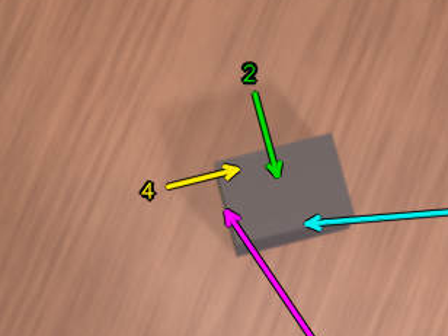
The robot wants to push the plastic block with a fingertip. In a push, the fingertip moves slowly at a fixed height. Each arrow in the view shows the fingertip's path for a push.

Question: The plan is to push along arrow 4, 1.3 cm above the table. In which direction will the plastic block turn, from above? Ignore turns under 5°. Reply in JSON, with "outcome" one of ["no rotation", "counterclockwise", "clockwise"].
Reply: {"outcome": "clockwise"}

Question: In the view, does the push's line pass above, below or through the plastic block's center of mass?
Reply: Above it

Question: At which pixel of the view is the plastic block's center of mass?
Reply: (283, 196)

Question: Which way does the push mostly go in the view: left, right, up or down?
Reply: right
